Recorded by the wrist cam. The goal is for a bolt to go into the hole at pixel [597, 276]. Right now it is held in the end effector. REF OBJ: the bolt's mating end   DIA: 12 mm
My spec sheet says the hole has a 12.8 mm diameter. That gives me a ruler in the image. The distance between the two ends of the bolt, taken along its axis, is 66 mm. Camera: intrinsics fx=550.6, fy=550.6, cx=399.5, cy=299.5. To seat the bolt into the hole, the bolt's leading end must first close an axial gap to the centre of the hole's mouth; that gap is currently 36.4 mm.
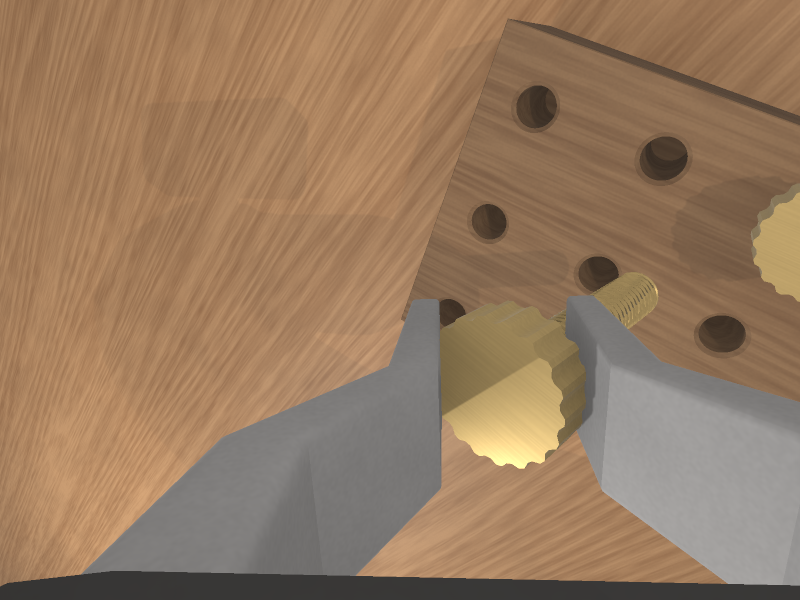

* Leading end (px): (635, 293)
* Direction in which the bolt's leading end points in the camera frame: [0.68, -0.28, 0.67]
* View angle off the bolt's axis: 27°
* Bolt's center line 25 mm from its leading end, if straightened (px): (623, 333)
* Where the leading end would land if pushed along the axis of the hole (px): (649, 252)
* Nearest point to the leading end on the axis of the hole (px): (575, 319)
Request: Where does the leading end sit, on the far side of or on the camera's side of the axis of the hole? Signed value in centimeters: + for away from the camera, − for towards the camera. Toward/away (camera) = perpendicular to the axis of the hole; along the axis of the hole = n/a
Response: -1.30
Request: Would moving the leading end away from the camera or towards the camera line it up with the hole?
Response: Away
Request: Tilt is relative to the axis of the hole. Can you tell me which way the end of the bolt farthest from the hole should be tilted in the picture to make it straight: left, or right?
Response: Right
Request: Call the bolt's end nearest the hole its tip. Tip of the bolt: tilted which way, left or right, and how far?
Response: 16° to the right
